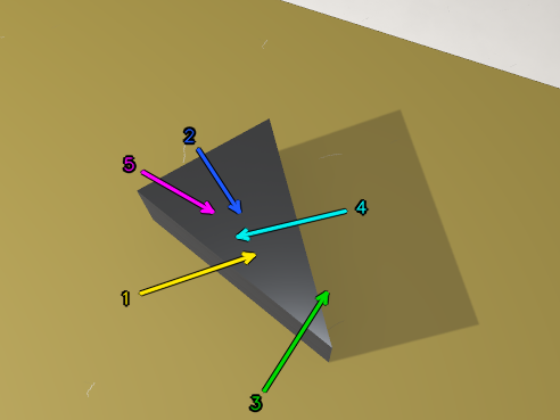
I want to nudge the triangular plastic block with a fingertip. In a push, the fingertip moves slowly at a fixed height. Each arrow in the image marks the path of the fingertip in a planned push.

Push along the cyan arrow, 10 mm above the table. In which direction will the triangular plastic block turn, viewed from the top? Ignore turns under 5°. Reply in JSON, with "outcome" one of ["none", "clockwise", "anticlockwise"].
{"outcome": "none"}

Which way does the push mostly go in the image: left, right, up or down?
left

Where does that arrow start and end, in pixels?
From (345, 211) to (238, 236)
